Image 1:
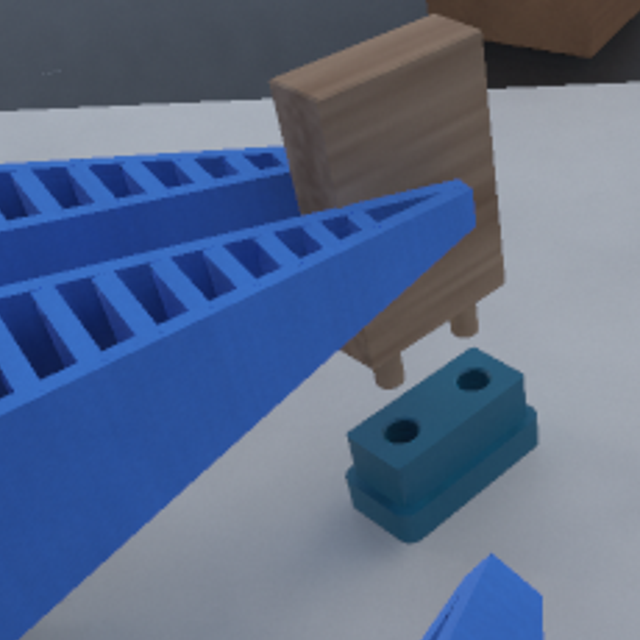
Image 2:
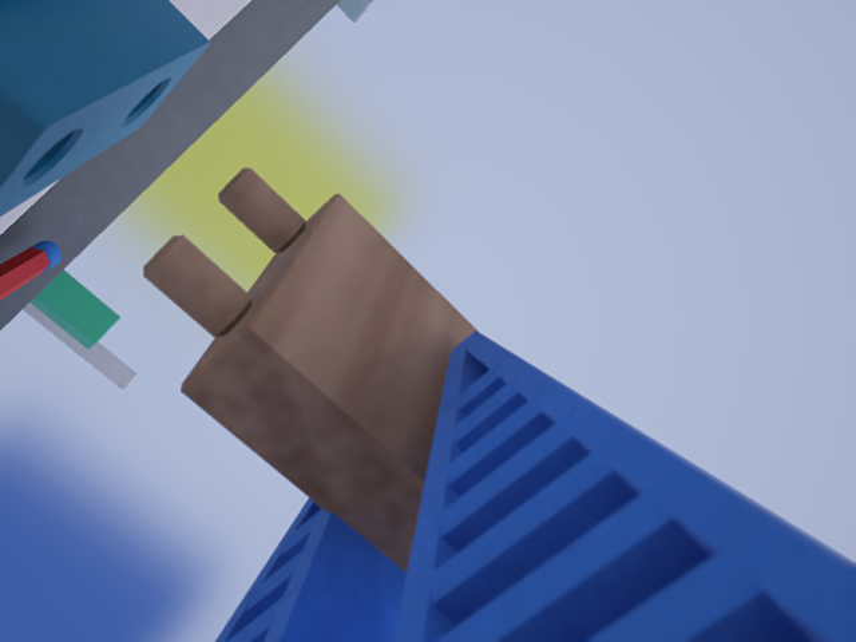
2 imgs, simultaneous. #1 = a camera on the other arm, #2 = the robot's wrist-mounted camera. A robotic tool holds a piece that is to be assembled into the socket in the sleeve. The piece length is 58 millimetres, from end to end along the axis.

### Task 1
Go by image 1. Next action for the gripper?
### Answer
It's lined up and straight, so slide it straight in.
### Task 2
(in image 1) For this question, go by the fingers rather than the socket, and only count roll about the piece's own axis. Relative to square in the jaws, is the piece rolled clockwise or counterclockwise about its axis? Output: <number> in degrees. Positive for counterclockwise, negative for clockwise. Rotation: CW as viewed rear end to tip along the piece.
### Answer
11.2
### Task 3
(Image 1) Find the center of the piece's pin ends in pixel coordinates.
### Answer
(429, 356)
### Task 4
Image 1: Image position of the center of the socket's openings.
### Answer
(438, 403)
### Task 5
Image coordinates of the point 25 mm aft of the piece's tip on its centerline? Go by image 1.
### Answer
(410, 242)
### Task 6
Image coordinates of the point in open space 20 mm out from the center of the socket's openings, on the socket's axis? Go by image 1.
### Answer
(425, 321)
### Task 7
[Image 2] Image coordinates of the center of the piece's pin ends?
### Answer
(198, 212)
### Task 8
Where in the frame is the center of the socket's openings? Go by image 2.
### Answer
(104, 127)
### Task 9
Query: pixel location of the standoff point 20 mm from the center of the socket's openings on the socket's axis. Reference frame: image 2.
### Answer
(257, 267)
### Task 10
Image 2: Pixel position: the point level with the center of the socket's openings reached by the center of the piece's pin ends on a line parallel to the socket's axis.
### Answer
(104, 126)
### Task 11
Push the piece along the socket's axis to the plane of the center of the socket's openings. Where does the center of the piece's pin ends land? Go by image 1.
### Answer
(436, 403)
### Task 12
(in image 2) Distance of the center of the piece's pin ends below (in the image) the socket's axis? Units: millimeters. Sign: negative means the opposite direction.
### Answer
0
